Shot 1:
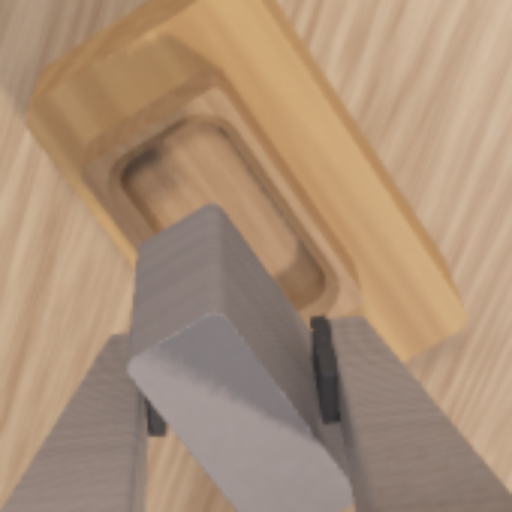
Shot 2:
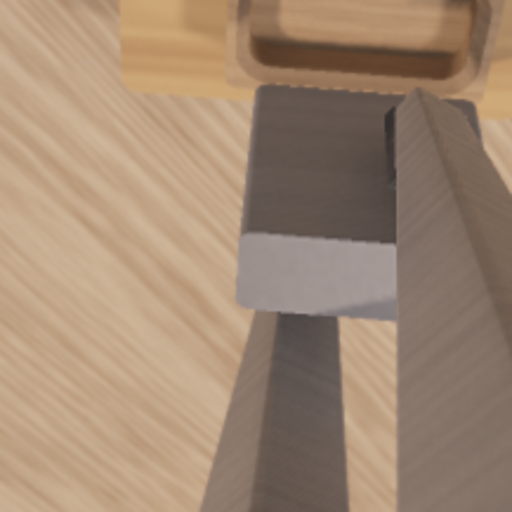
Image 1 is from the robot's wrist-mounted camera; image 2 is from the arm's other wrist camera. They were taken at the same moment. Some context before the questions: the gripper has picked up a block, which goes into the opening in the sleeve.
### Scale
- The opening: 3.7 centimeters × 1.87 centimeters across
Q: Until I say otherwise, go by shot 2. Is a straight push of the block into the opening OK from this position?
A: Yes. It's lined up and straight, so push it straight in.
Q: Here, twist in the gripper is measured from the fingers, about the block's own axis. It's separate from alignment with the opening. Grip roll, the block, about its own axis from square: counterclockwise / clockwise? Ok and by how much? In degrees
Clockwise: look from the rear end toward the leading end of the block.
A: counterclockwise, 29 degrees
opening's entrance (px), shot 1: (225, 238)
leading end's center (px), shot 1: (237, 309)
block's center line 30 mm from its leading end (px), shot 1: (244, 433)
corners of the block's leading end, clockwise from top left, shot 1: (131, 248), (215, 197), (337, 367), (257, 412)
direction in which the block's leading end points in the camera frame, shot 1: [-0.05, -0.37, 0.93]
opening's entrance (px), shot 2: (360, 34)
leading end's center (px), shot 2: (361, 128)
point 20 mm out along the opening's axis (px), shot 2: (364, 109)
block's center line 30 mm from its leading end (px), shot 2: (366, 281)
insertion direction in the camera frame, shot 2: [0.06, -0.58, 0.81]
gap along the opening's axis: 23 mm
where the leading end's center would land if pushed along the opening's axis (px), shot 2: (357, 39)
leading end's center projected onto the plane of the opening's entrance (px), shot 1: (232, 237)
